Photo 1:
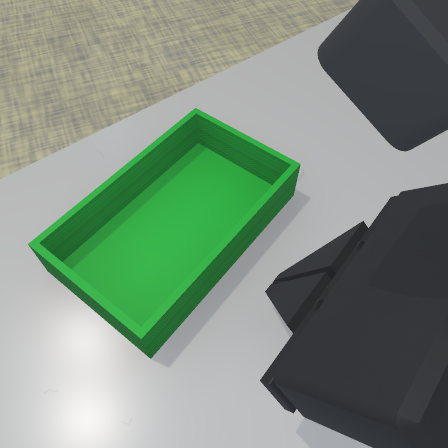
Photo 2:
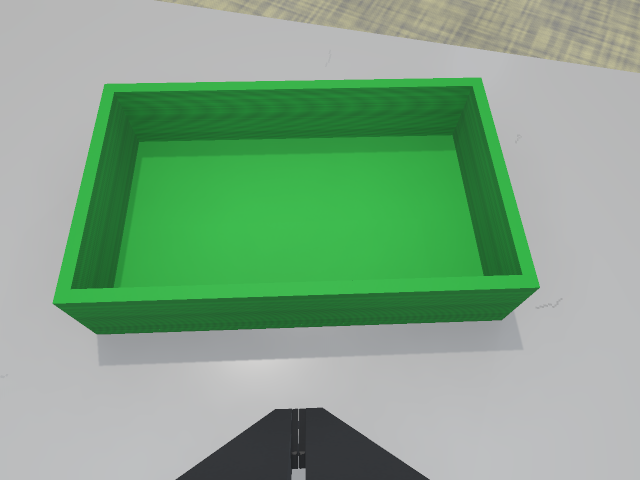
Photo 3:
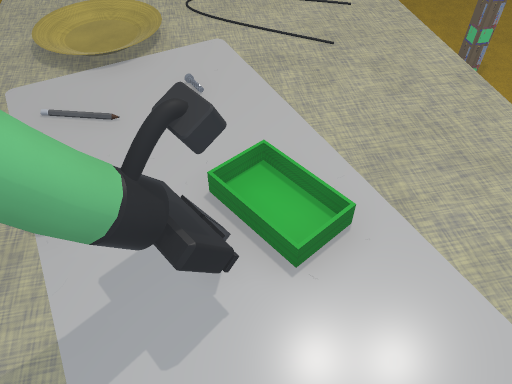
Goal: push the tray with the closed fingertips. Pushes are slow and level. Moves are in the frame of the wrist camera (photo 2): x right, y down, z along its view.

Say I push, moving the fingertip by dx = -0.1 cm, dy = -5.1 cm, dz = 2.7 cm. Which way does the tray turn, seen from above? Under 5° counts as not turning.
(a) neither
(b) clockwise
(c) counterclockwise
a

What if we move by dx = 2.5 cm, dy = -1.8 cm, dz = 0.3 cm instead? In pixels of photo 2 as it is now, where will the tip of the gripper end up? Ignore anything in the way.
[390, 348]

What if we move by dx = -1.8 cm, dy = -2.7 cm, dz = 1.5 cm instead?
[243, 308]

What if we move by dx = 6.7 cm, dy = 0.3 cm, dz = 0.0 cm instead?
[542, 425]

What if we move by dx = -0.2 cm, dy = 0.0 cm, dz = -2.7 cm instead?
[283, 463]
